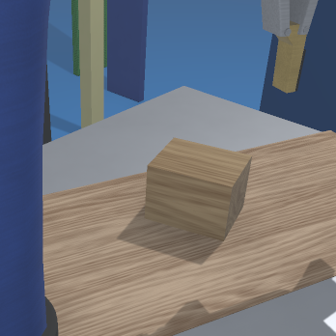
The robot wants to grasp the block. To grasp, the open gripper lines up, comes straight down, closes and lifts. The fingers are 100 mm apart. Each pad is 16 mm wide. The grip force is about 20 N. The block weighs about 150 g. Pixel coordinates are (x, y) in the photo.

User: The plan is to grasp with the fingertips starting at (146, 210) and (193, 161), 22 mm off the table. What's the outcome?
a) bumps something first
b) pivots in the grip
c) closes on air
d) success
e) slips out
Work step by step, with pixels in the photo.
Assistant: Way in: clear.
The fingers overlap it by 32 mm from their tips.
Width at the pads: 60 mm
Once gripped, the pads press on it head-on.
Weight: about 150 g
Center of mass: (197, 187), 26 mm horizontally from the middle of where it's gripped
The pads can hold that.
Answer: d
